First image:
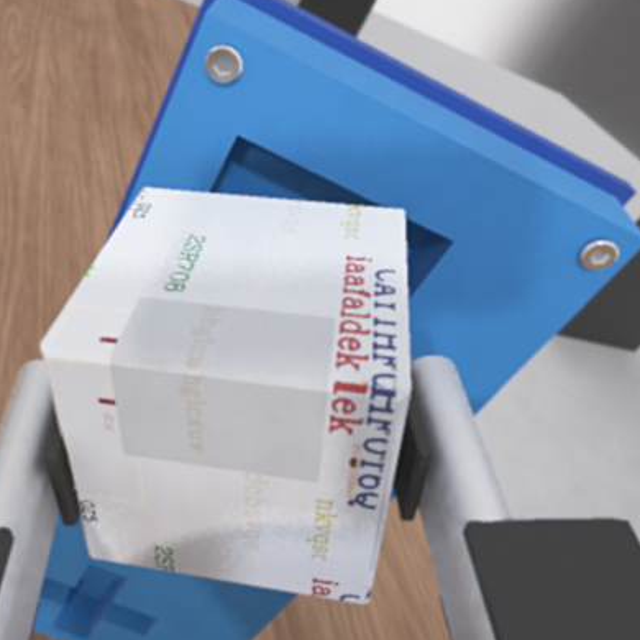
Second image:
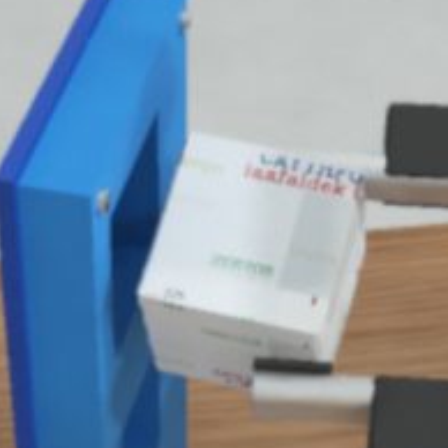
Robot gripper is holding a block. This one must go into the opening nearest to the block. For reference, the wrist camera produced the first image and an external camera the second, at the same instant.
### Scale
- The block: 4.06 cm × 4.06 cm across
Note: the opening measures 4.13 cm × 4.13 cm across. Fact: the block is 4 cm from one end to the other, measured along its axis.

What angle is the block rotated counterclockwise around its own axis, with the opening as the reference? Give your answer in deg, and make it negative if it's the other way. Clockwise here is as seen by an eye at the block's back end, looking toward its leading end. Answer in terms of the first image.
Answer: 24.7
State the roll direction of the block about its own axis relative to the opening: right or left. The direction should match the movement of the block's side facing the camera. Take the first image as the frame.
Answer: Left
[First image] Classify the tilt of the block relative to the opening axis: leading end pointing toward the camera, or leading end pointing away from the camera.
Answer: Toward
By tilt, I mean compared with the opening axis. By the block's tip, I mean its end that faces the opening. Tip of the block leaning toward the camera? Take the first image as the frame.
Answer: Yes
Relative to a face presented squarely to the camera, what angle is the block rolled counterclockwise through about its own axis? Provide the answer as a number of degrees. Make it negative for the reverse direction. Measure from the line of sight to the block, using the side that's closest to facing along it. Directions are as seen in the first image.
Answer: 10.1
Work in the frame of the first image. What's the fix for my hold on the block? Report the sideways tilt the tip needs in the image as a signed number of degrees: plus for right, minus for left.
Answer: -2.7°
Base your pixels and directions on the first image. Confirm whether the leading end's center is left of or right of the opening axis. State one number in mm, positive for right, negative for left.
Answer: -3.6
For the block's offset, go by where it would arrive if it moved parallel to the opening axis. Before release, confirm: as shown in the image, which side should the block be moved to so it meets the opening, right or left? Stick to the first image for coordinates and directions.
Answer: Right
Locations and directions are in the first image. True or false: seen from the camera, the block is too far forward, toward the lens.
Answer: True
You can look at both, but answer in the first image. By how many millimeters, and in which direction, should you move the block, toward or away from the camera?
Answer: 0.8 mm away from the camera
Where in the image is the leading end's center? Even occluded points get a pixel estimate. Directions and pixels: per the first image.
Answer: (268, 300)
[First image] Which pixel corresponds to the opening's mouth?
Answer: (292, 279)
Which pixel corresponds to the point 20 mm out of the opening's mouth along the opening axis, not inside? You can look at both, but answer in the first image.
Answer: (283, 348)
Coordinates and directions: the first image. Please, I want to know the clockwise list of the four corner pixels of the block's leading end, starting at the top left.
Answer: (151, 190), (397, 211), (369, 394), (167, 369)
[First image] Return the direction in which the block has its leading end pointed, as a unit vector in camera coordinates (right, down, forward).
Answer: [0.18, -0.57, 0.81]
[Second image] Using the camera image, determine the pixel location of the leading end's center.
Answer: (169, 253)
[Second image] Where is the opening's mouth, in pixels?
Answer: (136, 235)
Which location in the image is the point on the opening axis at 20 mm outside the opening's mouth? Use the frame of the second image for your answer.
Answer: (221, 249)
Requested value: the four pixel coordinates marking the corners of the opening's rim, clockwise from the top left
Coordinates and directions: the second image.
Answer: (157, 108), (159, 250), (114, 362), (109, 219)
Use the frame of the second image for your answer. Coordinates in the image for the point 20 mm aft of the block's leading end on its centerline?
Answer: (255, 271)
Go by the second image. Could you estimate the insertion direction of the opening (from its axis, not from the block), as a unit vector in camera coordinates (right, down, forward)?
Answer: [-0.97, -0.17, 0.18]
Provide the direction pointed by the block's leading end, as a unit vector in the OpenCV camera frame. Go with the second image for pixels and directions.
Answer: [-0.96, -0.23, 0.17]
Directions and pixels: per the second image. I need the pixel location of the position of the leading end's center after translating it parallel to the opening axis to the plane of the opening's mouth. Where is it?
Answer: (131, 247)
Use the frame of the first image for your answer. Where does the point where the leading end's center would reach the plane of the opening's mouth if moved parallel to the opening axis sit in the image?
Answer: (273, 272)
